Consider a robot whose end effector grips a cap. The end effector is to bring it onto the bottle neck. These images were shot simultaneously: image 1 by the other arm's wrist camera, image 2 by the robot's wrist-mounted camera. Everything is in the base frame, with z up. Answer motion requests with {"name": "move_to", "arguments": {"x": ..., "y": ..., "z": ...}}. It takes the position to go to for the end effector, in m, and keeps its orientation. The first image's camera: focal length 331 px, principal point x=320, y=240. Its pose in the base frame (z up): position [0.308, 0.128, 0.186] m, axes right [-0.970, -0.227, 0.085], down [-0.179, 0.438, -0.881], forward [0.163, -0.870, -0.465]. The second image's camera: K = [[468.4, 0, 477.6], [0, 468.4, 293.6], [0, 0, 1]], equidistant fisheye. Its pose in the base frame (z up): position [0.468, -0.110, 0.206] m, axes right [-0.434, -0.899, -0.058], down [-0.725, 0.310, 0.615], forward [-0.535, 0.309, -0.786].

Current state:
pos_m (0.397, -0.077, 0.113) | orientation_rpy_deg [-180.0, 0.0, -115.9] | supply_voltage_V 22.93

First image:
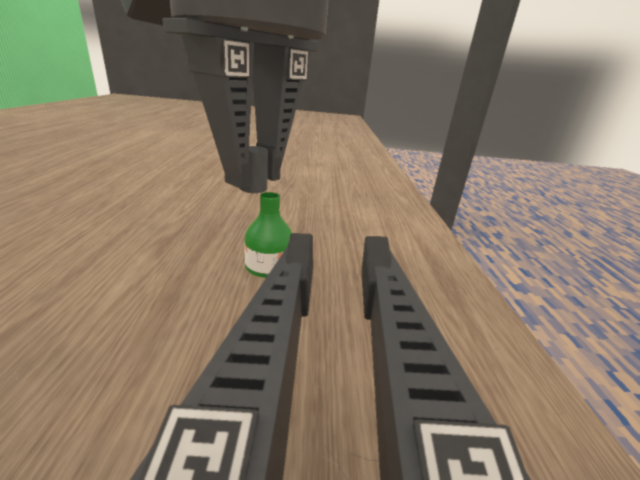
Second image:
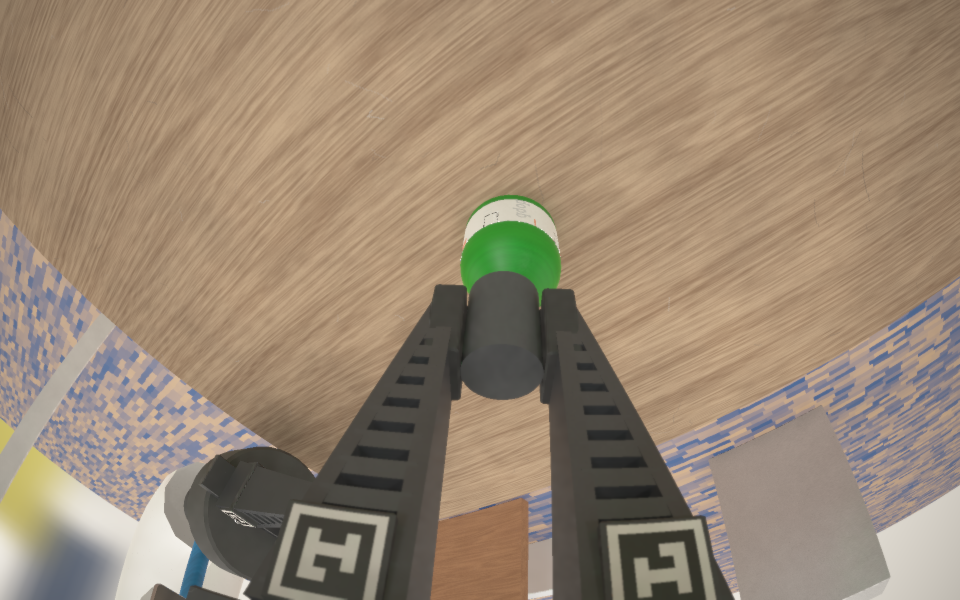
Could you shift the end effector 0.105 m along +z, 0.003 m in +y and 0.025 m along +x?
{"name": "move_to", "arguments": {"x": 0.422, "y": -0.074, "z": 0.218}}
